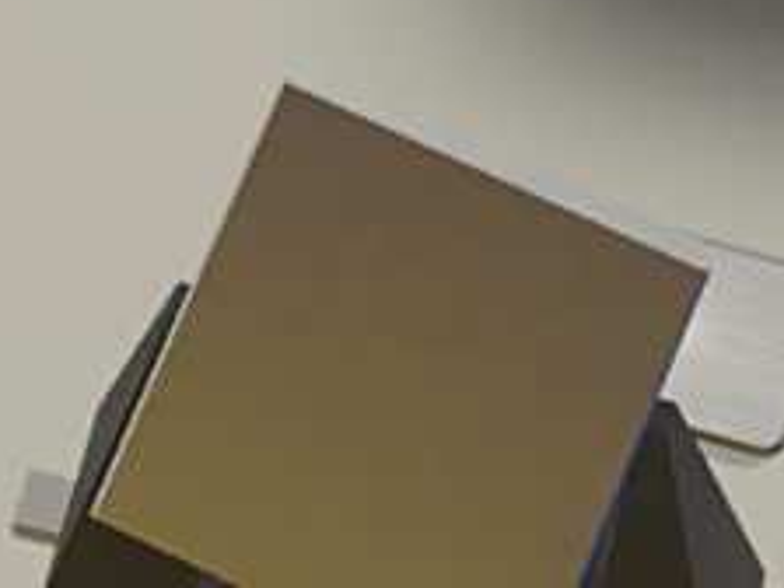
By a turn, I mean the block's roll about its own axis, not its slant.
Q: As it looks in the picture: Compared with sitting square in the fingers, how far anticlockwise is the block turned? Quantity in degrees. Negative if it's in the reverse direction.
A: -11

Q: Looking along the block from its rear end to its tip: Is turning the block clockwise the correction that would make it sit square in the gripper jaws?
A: yes
